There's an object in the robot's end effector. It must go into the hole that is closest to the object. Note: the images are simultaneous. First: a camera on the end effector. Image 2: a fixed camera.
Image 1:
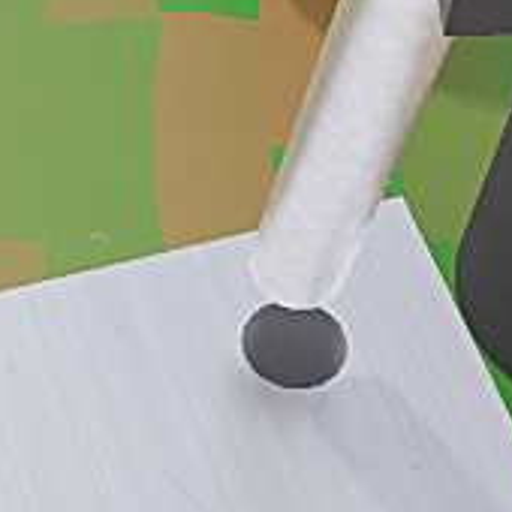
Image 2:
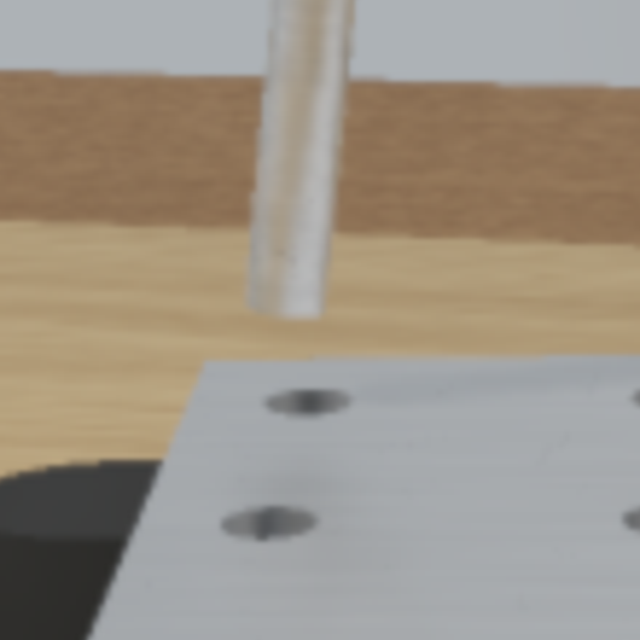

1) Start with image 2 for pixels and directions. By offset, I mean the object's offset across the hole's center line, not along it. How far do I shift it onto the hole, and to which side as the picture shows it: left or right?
2 mm to the right

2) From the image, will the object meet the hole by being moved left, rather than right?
No

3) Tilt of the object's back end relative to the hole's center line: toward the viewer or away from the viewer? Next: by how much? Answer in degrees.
away, 1°

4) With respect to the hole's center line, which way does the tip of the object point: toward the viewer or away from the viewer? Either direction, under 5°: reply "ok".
ok

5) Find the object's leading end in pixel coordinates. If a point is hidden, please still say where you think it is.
[285, 306]

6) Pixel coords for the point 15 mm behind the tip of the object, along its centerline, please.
[299, 149]

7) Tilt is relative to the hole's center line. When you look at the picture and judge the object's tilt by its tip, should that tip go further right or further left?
The tip should go further right.

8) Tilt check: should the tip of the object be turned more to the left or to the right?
right

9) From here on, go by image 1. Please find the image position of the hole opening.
[294, 344]

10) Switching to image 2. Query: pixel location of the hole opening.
[308, 402]

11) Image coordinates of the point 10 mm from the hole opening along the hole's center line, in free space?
[303, 299]

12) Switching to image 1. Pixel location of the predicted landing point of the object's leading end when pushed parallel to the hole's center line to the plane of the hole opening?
[286, 326]

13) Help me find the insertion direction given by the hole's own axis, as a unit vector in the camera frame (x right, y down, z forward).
[0.11, 0.60, 0.80]

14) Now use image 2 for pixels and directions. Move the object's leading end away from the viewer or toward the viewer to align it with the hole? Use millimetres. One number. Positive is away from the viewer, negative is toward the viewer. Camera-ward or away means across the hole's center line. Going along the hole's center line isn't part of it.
0

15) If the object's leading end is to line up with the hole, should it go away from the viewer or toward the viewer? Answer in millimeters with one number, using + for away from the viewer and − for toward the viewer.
0

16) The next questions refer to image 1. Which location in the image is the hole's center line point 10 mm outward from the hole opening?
[306, 278]

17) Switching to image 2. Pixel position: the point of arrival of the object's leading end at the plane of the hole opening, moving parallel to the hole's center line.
[290, 402]

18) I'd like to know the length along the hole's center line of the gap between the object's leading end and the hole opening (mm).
9 mm

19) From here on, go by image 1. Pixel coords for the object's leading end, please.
[297, 265]
